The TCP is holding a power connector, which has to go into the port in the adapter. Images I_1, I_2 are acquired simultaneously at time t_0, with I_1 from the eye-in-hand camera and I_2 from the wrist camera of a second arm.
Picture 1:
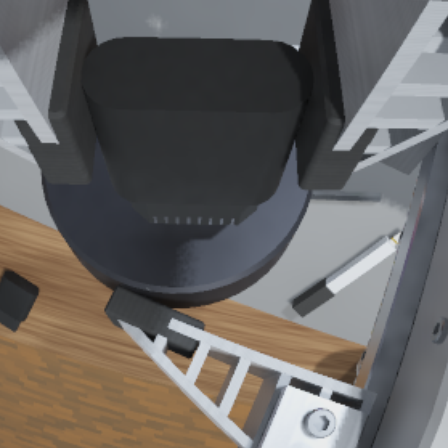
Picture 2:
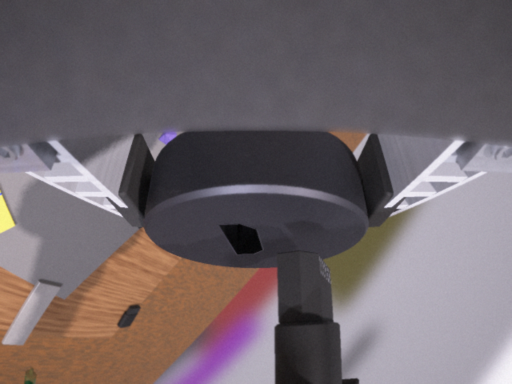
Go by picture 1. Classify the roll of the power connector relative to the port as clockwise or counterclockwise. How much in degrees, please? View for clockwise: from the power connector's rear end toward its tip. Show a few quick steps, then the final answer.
Across its tip, its midline runs from (132, 203) to (256, 206)
Matched to the port, that would run from (135, 188) to (254, 222)
So it's rolled about 16° counterclockwise
Answer: 16° counterclockwise

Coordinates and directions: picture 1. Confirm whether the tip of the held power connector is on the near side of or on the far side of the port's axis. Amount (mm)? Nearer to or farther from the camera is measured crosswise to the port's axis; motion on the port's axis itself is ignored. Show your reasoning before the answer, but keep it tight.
Picture 1: tip at (194, 205), port at (192, 146)
Picture 2: tip at (308, 263), port at (244, 241)
Let g be the gap along the axis, d the offset away from picture 1's camera, and s the offset to the right in picture 1
s ≈ 0.6 mm
In picture 1 it looks -10.8 mm out along the axis: 0.44 g + 0.9 d - 0.01 s = -10.8
In picture 2 it looks 4.9 mm out along the axis: 0.95 g + 0.13 d - 0.29 s = 4.9
Solving: g = 7.5 mm, d = -15.7 mm
Answer: 15.7 mm to the near side

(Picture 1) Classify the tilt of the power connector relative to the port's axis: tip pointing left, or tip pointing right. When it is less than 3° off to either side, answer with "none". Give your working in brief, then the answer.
Tip at (194, 205)
30 mm back along its center line: (196, 127)
If it were straight, that would be at (196, 127)
The difference has a component of 0.0 px left
At about 7.49 px/mm, that's 0.0 / 7.49 = 0.0 mm
Its rear end leans asin(0.0 / 30) = 0° that way
Answer: none

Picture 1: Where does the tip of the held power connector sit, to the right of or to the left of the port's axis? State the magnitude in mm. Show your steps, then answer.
Tip at (194, 205), port at (192, 146)
Gap along the axis ≈ 7.6 mm
Pushed straight in, it lands at (194, 219)
Its miss has a component of 3.0 px right
Scale that way ≈ 5.06 px/mm
Offset = 3.0 / 5.06 = 0.6 mm
Answer: 0.6 mm right
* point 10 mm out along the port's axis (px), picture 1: (192, 122)
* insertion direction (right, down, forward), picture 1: [0.01, 0.49, 0.87]
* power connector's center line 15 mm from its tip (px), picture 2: (311, 332)
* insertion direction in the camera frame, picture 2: [0.00, -0.88, 0.47]
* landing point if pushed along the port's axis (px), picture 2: (306, 231)
